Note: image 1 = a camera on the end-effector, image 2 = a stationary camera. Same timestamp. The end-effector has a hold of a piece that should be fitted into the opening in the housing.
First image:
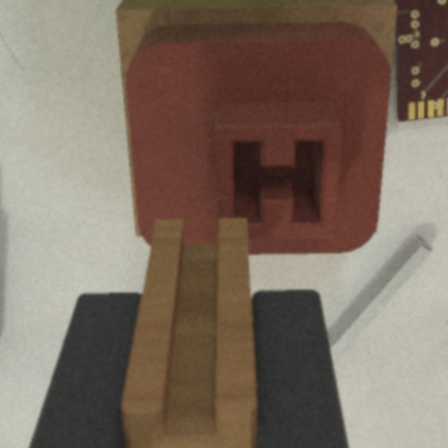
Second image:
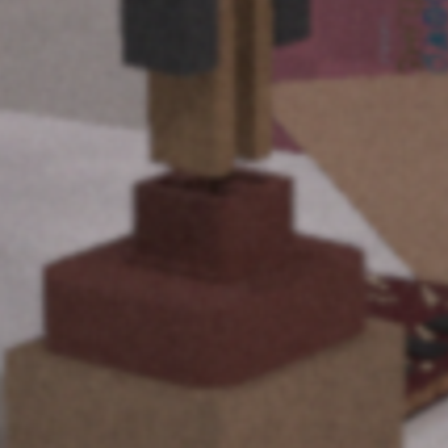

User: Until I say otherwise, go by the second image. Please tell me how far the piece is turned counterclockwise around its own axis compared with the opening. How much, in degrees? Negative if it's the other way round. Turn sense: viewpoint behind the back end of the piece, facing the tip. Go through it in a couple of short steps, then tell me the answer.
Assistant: Across its tip, its midline runs from [178, 155] to [241, 168]
Matched to the opening, that would run from [179, 155] to [241, 168]
So it's rolled about 0°
=> 0

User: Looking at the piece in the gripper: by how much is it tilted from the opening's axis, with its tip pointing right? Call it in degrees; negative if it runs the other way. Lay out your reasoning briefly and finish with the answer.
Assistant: Tip at [209, 162]
10 mm back along its center line: [209, 97]
If it were straight, that would be at [209, 97]
The difference has a component of 0.4 px right
At about 6.71 px/mm, that's 0.4 / 6.71 = 0.1 mm
Its back end leans asin(0.1 / 10) = 1° that way, so its tip points left
=> -1

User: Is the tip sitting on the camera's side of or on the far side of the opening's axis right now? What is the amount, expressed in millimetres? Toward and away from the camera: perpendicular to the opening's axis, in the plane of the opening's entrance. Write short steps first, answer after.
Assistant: The second image: tip at [209, 162], opening at [213, 179]
The first image: tip at [203, 256], opening at [277, 184]
Let g be the gap along the axis, d the offset away from the second image's camera, and s the offset to the right in the second image
s ≈ -0.5 mm
In the second image it looks 2.6 mm out along the axis: 0.96 g + 0.27 d = 2.6
In the first image it looks -12.4 mm across the axis (right is positive): 0.86 d + 0.52 s = -12.4
Solving: g = 6.7 mm, d = -14.1 mm
=> camera's side, 14.1 mm
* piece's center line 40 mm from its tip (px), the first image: [192, 444]
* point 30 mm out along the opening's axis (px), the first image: [291, 287]
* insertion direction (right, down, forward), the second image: [-0.01, 0.93, 0.37]
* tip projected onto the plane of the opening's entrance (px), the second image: [210, 205]
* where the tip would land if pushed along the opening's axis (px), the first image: [204, 236]

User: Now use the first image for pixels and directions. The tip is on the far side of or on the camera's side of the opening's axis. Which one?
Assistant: far side
